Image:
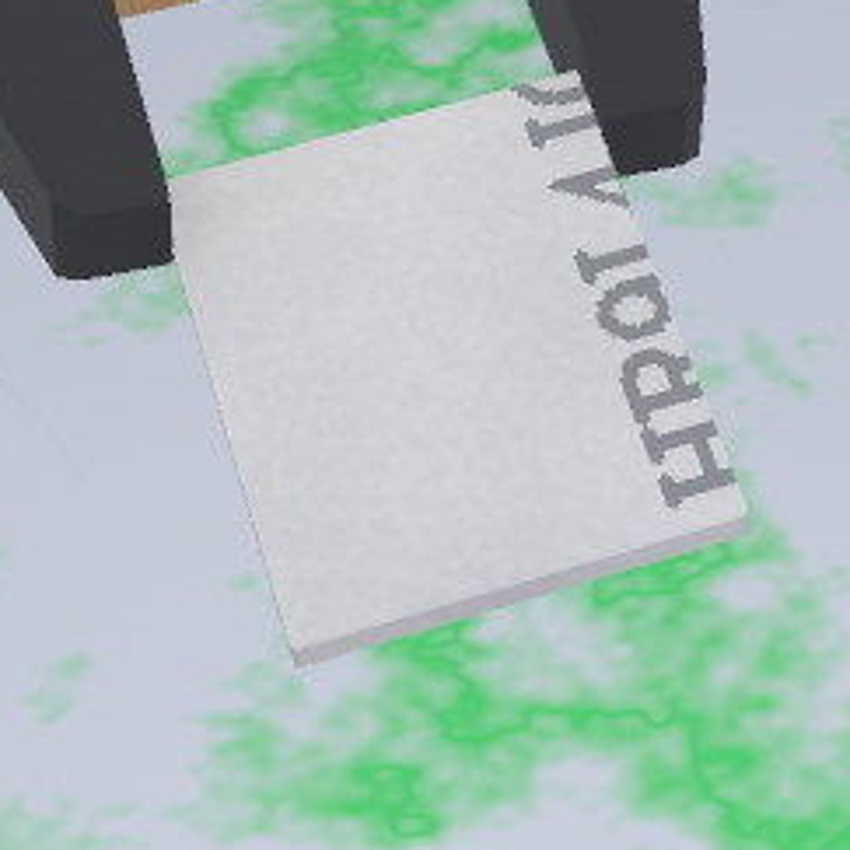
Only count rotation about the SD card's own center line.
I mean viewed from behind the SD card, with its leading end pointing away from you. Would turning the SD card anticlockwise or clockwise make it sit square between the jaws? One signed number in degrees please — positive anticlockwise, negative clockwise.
7

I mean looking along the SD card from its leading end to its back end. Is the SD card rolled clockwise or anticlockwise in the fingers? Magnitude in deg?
Anticlockwise, 7°
